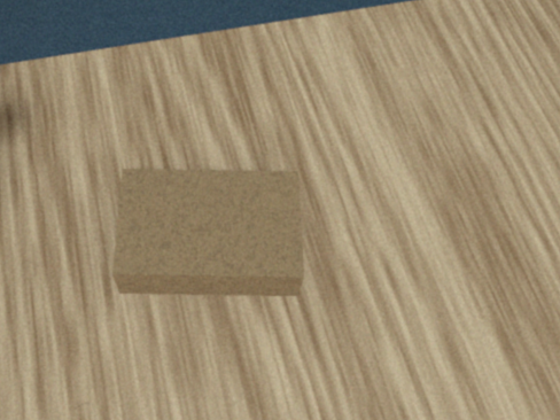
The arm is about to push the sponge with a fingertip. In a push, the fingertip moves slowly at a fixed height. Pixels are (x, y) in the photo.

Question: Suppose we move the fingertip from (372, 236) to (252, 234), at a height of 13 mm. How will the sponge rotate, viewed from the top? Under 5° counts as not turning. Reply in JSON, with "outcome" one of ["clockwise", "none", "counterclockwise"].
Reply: {"outcome": "none"}
